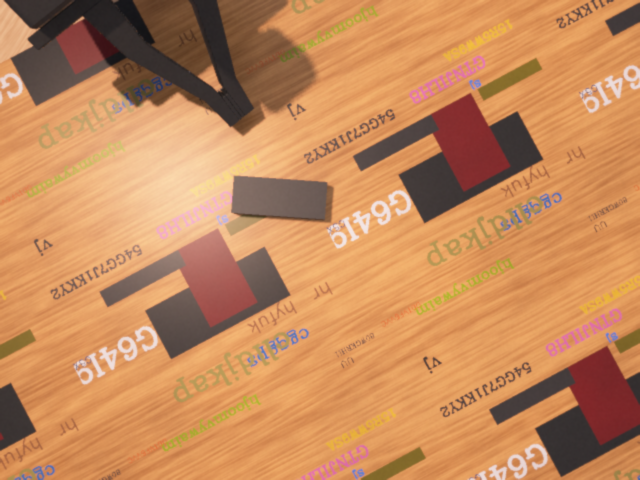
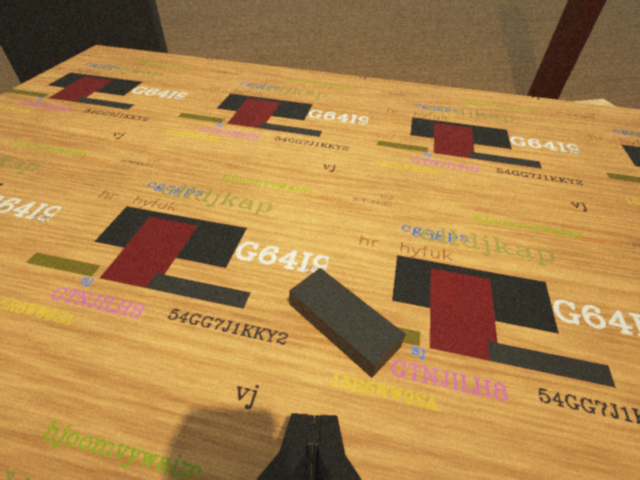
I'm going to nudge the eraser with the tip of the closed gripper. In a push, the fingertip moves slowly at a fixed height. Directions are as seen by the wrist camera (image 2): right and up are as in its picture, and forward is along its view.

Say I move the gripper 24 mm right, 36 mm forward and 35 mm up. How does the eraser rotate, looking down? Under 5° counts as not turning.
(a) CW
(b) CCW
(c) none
b
